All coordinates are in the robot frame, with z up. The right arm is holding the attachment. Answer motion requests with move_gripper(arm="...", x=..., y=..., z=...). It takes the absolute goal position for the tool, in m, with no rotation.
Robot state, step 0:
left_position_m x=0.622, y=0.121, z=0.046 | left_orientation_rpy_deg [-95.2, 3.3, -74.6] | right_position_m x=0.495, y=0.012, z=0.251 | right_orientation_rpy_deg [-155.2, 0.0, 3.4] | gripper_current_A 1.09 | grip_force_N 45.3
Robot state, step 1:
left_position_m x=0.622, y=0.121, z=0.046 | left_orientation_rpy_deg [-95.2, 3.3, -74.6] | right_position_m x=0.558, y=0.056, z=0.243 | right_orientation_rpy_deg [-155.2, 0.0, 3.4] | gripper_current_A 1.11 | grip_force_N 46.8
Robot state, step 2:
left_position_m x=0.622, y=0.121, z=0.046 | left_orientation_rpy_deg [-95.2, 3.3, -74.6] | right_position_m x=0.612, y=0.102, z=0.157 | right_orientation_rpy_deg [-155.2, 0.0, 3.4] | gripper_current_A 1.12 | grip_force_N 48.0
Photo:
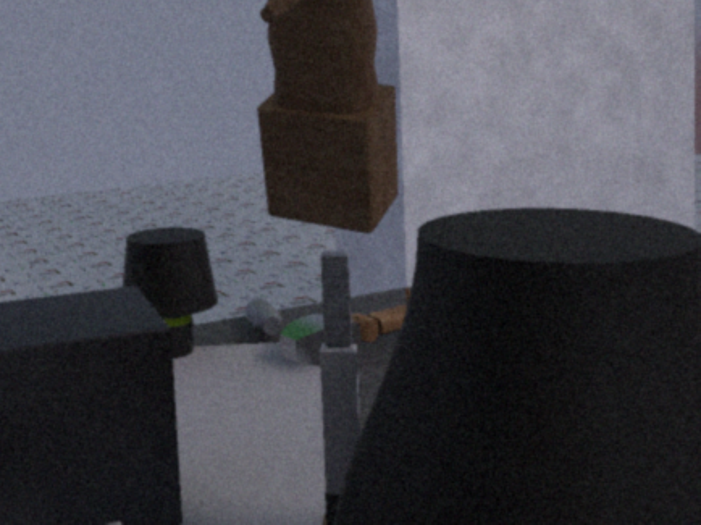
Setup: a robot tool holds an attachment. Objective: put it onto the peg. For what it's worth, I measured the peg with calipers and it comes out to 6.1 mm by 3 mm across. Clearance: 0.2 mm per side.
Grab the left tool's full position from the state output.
x=0.622, y=0.121, z=0.046
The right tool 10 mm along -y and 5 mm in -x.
move_gripper(arm="right", x=0.607, y=0.092, z=0.157)
